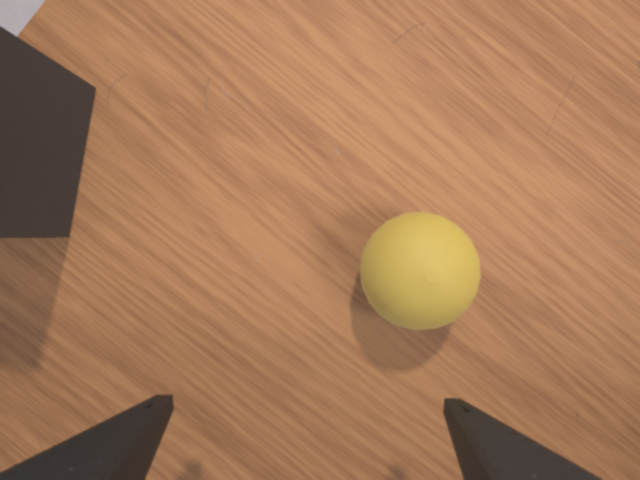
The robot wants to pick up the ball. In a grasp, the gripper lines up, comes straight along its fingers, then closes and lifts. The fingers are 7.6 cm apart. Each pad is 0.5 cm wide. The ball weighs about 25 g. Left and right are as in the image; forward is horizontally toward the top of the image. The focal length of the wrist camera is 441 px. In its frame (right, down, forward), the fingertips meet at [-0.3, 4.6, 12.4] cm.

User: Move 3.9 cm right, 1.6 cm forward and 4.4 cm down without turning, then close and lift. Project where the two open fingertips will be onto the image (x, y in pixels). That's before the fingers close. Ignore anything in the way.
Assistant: [314, 317] and [514, 319]

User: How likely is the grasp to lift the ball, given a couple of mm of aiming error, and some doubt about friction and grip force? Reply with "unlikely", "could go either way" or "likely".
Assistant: unlikely
